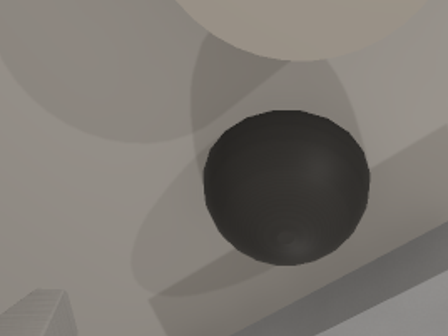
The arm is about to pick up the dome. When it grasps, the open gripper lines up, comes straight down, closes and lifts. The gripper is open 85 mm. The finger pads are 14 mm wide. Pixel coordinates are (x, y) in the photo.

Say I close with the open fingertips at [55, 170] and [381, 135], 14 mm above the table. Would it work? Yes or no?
No
